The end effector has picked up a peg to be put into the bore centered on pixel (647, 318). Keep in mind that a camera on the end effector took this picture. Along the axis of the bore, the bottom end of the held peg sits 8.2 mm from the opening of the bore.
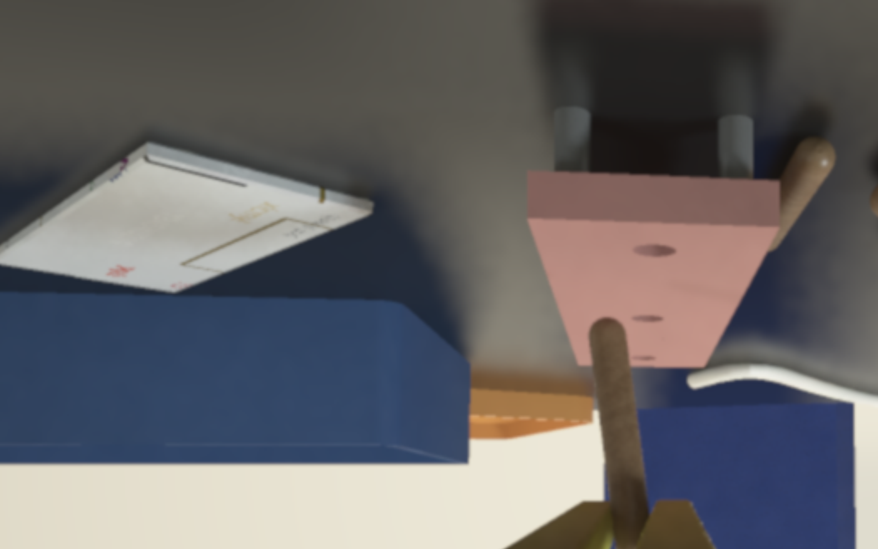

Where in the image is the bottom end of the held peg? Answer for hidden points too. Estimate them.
(605, 317)
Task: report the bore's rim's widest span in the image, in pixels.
32 px
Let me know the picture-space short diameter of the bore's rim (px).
6 px
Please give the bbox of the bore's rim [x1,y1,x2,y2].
[631, 315, 663, 321]
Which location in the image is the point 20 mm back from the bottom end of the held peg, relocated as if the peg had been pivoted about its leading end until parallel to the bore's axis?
(604, 441)
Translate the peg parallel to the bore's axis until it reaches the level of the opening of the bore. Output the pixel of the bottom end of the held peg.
(605, 267)
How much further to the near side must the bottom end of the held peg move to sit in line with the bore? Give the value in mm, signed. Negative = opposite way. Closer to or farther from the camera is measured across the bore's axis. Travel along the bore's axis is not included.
-40
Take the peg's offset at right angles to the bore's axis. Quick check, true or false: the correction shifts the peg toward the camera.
False
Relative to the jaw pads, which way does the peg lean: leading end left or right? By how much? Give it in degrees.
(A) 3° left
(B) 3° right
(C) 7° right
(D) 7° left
D
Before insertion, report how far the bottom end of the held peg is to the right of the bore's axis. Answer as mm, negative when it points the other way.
-8
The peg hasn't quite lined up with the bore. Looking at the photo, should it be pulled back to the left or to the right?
It should be pulled back to the right.
